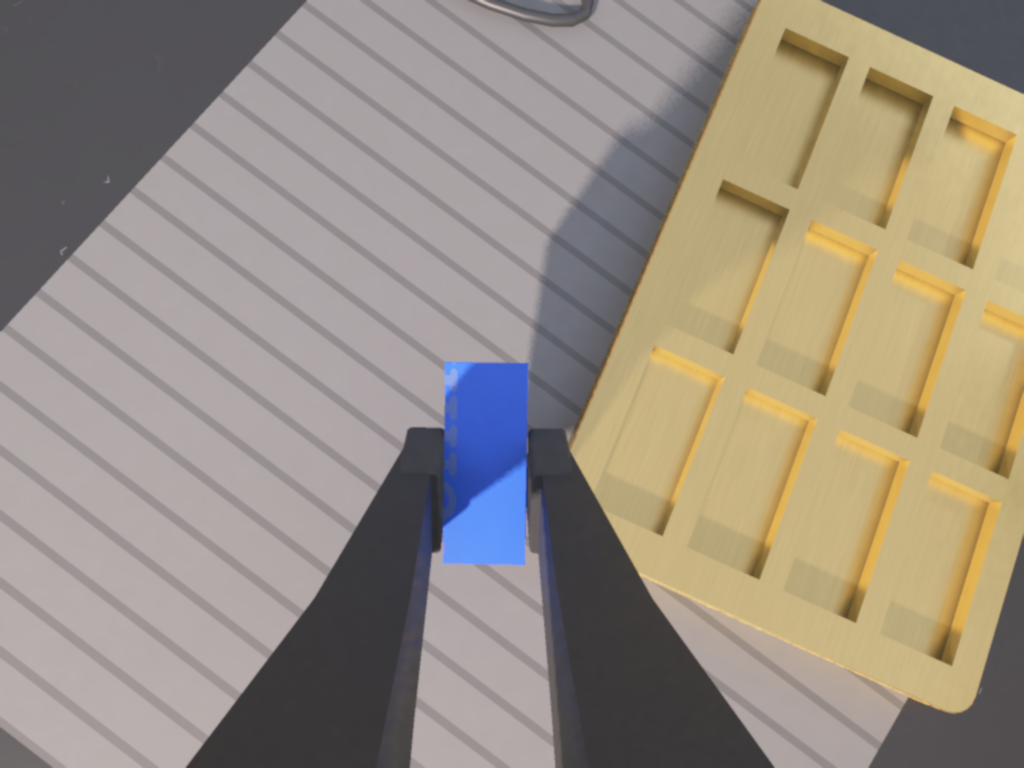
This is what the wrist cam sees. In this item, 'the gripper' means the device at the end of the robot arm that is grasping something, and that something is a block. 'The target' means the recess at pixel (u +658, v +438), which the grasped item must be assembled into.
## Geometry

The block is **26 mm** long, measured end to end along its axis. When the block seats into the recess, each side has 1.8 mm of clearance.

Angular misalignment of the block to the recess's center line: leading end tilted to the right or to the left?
right

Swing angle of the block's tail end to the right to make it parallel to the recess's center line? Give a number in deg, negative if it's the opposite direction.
7

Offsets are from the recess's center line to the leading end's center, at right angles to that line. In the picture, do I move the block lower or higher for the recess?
Move it higher in the picture.

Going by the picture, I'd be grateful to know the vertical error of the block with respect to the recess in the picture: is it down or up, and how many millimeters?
Down, 5 mm

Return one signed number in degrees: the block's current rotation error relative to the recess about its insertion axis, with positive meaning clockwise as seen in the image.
-23

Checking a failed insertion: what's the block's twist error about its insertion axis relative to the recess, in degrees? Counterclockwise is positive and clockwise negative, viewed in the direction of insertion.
23°

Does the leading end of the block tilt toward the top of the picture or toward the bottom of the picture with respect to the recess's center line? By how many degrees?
11° up

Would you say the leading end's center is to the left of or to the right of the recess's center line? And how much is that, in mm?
47 mm left

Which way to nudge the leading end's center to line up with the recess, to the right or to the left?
right
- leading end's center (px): [491, 450]
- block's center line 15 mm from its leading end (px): [487, 457]
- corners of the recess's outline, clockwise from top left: [654, 345], [724, 376], [662, 536], [589, 503]
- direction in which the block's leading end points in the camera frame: [0.03, -0.03, 1.00]
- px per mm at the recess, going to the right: 3.5
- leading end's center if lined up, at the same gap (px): [671, 434]
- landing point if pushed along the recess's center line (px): [488, 453]
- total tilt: 13°
